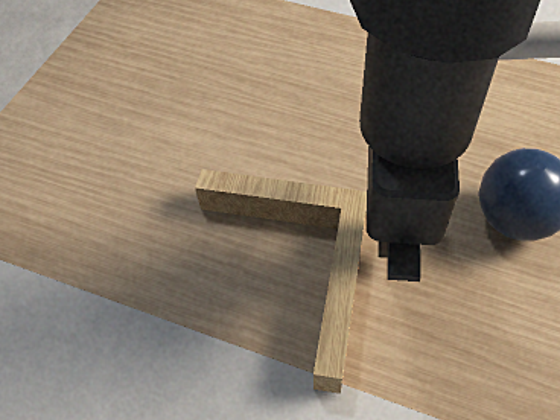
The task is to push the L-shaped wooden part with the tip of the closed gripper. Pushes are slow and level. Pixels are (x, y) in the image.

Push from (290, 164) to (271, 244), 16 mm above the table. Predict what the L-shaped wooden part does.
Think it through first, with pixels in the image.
In the image, it goes mostly down.
The center of mass is at (309, 244).
The push's line passes left of the center of mass.
Pushing down, left of the center of mass, turns it counterclockwise.
Answer: It slides, and turns counterclockwise by about 20° (seen from above).
